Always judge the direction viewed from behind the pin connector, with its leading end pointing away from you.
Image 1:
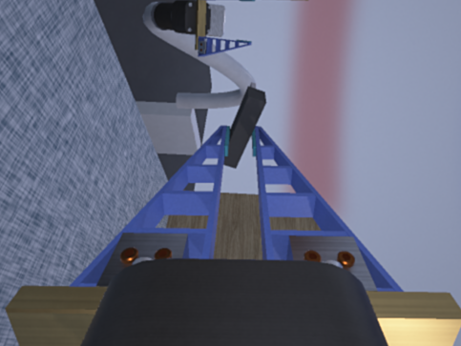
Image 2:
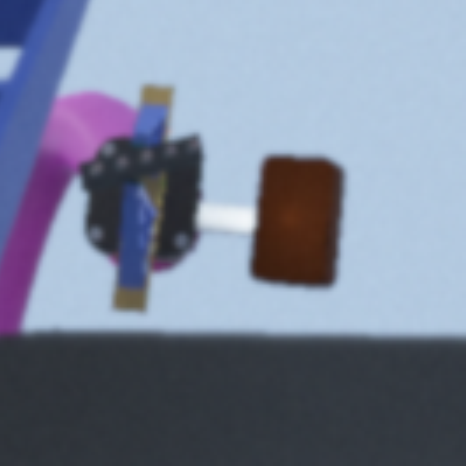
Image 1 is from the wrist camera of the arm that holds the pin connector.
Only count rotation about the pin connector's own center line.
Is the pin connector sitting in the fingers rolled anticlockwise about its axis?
no
